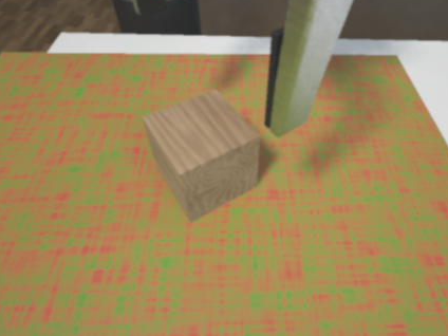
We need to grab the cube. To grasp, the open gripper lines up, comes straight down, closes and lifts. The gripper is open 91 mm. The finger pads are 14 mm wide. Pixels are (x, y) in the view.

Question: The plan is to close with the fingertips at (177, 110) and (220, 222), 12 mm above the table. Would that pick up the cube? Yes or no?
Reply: Yes
